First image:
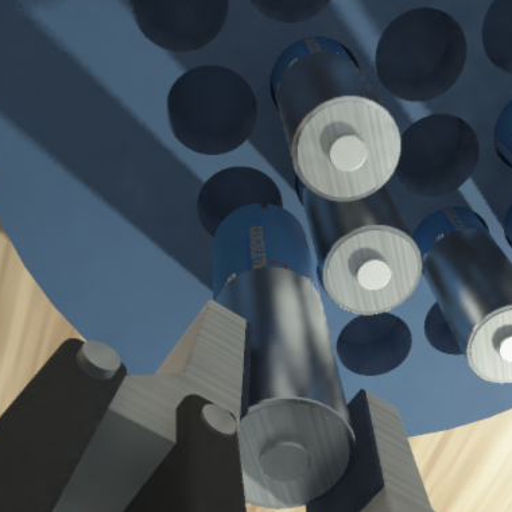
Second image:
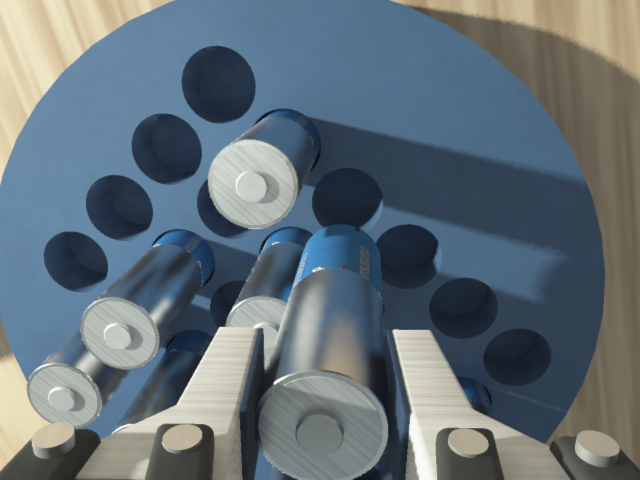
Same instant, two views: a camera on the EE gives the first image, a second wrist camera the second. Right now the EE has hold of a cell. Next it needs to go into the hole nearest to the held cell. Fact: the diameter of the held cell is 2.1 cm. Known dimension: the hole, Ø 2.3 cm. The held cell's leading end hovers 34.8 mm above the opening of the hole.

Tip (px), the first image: (260, 245)
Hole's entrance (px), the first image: (240, 206)
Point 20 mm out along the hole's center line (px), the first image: (242, 238)
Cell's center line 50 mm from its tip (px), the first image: (275, 375)
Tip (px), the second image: (341, 260)
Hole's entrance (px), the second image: (347, 203)
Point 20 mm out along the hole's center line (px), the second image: (344, 221)
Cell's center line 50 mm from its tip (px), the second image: (328, 360)
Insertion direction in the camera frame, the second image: [0.08, -0.34, 0.94]
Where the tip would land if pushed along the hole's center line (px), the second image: (346, 221)
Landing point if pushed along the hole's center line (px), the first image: (253, 188)
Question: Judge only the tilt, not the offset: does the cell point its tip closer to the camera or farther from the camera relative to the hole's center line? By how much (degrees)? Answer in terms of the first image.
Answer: 0°
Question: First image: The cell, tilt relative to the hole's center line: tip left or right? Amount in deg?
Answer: 0°
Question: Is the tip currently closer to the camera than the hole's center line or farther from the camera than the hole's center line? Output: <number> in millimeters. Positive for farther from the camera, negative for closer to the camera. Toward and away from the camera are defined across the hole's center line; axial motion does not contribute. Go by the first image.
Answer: -5
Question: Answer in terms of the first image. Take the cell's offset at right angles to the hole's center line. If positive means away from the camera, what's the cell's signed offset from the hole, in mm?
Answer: -5 mm
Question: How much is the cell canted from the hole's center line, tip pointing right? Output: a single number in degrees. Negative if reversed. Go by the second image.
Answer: 0
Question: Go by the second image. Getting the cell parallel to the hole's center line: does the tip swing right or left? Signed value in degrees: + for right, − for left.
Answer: 0
